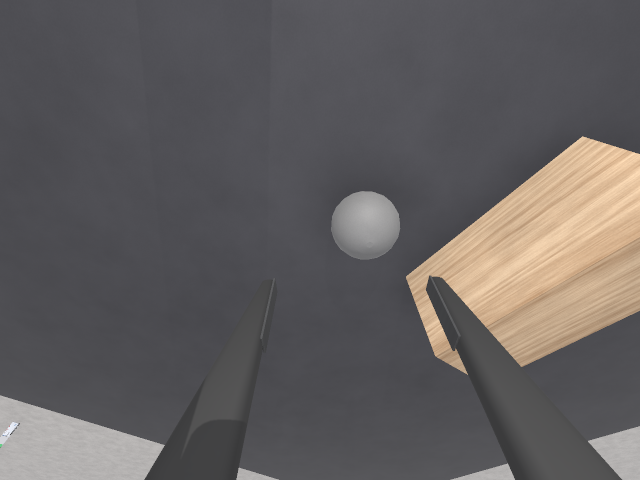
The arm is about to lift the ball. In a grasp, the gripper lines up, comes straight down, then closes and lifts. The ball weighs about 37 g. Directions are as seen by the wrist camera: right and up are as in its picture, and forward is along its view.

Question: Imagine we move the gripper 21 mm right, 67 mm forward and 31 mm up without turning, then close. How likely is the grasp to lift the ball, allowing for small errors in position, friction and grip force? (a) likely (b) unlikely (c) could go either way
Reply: c
